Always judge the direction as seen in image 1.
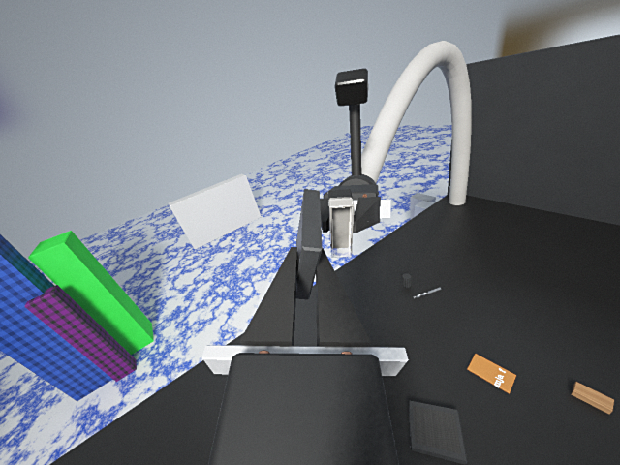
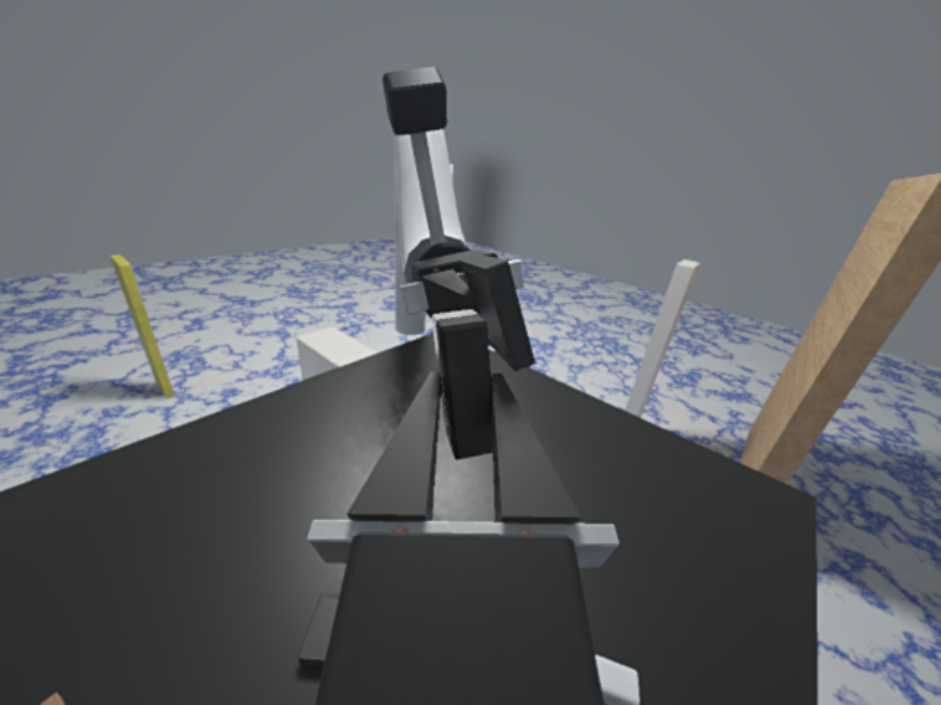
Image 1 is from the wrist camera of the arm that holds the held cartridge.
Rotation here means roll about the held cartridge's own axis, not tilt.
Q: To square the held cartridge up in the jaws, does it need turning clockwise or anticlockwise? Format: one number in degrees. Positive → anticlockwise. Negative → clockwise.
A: 7
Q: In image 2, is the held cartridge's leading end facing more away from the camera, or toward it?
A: Toward
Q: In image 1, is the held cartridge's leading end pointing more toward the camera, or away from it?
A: Away
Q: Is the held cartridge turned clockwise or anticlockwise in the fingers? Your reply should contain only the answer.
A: Clockwise
